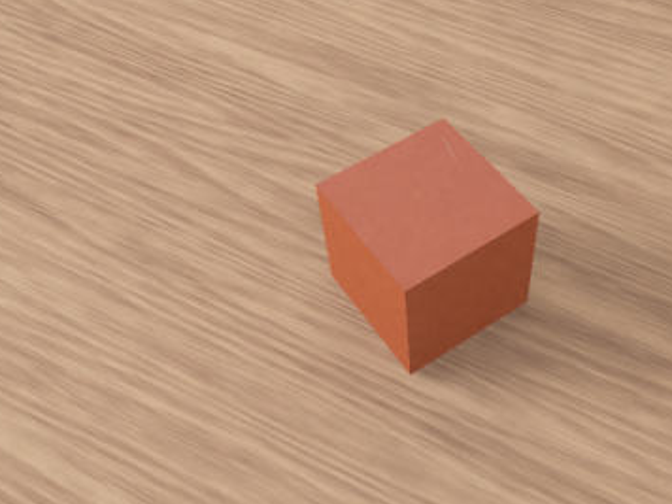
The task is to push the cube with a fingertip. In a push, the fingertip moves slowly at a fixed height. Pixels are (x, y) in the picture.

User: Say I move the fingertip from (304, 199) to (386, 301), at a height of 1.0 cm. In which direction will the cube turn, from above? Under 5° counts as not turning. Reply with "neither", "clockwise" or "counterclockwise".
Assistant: counterclockwise
